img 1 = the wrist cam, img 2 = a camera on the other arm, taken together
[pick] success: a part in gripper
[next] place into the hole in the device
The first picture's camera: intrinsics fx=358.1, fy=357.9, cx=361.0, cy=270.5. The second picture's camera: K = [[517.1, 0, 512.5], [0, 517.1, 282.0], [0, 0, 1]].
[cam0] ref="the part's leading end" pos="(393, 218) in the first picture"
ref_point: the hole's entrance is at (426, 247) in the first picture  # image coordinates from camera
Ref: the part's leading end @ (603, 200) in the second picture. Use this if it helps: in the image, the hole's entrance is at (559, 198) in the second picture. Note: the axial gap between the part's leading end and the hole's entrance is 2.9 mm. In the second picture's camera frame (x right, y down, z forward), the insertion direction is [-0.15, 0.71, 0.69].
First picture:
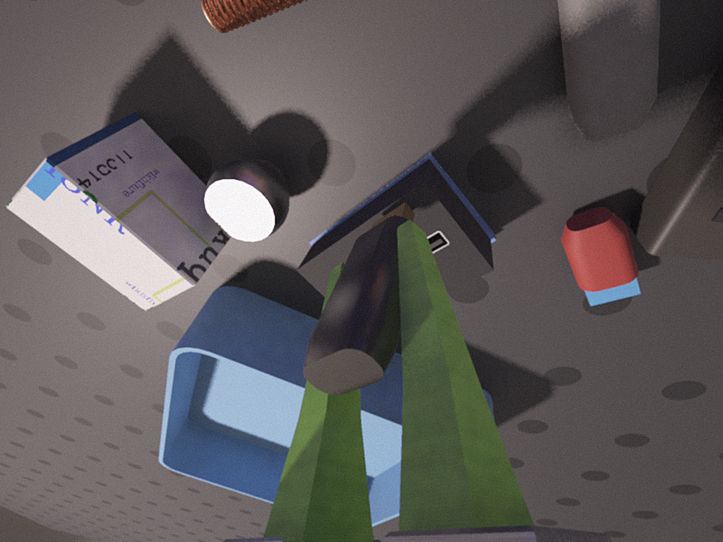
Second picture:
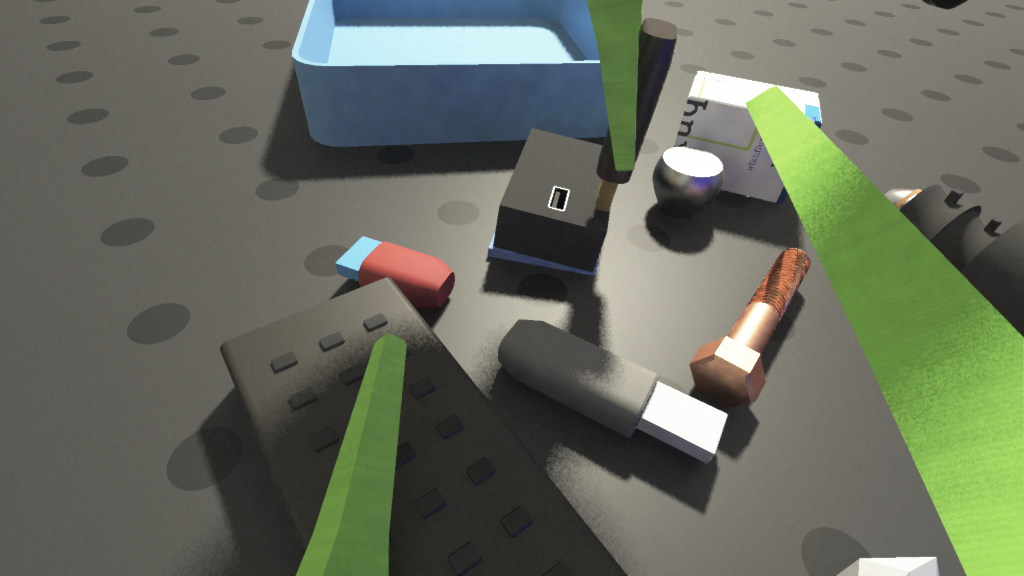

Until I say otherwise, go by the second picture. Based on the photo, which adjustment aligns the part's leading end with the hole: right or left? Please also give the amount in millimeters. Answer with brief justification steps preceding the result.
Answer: Tip at (603, 200), hole at (559, 198)
Gap along the axis ≈ 2.9 mm
Pushed straight in, it lands at (601, 207)
Its miss has a component of 42.8 px right
Scale that way ≈ 3.05 px/mm
Offset = 42.8 / 3.05 = 14.0 mm
Answer: left, 14.0 mm

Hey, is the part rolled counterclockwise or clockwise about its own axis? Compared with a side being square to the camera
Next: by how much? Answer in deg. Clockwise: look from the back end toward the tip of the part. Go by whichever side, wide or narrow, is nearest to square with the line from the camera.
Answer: counterclockwise, 5°

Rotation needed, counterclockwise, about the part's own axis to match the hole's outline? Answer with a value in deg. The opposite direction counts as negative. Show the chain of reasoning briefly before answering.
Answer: Across its tip, its midline runs from (596, 198) to (610, 202)
Matched to the hole, that would run from (596, 198) to (610, 202)
So it's rolled about 0°
Answer: 0
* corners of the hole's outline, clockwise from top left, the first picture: (405, 251), (439, 231), (448, 243), (414, 261)
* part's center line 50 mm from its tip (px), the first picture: (347, 357)
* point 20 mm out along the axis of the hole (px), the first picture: (419, 289)
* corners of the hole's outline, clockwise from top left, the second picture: (555, 186), (568, 190), (563, 210), (549, 206)
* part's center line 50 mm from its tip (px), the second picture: (655, 42)
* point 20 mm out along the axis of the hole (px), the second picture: (572, 144)
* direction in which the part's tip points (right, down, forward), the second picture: [-0.15, 0.71, 0.69]
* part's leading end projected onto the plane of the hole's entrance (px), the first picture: (395, 214)

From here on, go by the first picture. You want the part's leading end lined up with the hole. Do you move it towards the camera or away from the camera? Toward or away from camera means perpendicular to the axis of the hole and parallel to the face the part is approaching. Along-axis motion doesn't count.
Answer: away

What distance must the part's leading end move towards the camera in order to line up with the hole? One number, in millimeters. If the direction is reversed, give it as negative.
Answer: -8.6
